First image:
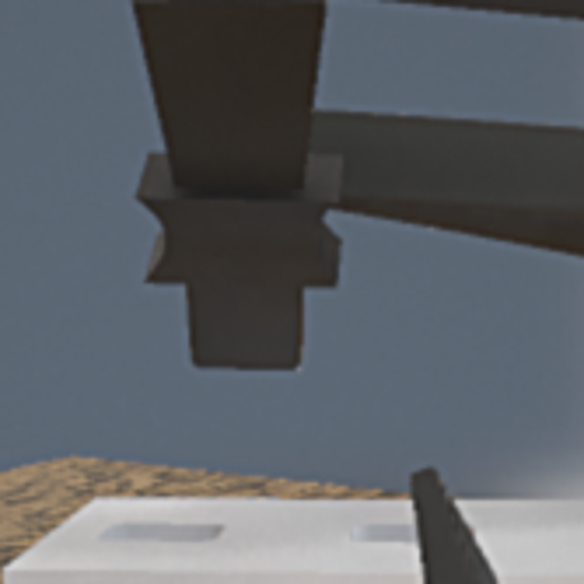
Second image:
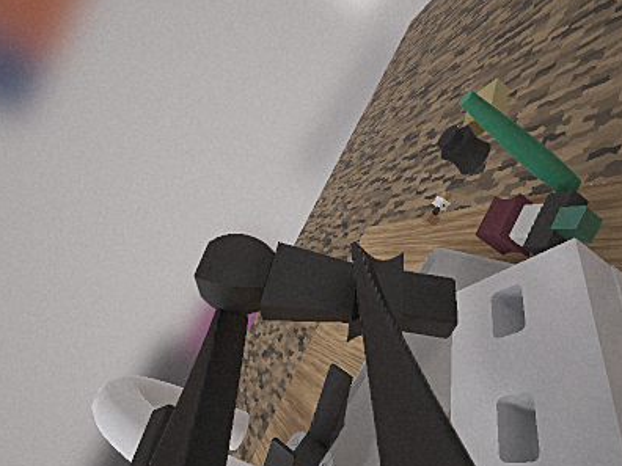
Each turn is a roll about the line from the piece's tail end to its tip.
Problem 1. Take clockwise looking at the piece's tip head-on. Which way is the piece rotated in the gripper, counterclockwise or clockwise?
Counterclockwise
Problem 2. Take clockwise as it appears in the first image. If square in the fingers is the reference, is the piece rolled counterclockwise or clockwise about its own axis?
Clockwise
